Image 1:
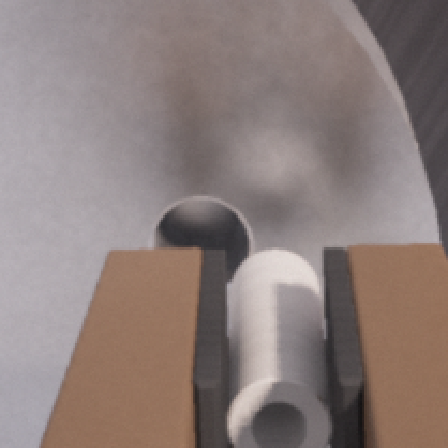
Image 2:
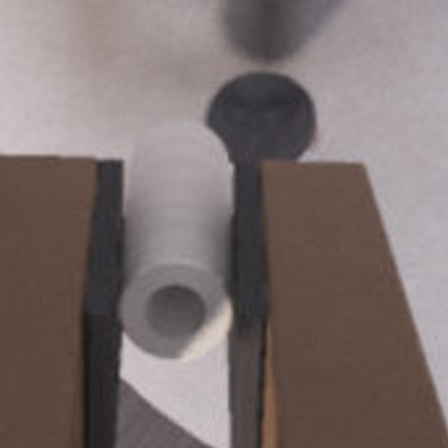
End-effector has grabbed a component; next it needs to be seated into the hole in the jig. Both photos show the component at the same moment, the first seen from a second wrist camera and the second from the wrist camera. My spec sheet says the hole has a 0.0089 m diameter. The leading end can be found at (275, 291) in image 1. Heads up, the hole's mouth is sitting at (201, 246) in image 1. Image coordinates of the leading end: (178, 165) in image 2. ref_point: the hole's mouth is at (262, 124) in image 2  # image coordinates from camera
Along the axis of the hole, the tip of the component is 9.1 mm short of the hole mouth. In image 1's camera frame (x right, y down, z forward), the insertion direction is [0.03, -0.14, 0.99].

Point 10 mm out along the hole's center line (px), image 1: (197, 293)
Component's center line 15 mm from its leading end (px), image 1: (277, 375)
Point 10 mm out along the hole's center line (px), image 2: (266, 176)
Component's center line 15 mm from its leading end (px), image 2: (176, 256)
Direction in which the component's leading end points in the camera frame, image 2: [0.01, -0.38, 0.93]
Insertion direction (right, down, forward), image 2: [0.01, -0.38, 0.93]
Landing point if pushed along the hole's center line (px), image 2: (180, 118)
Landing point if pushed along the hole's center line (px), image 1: (274, 249)
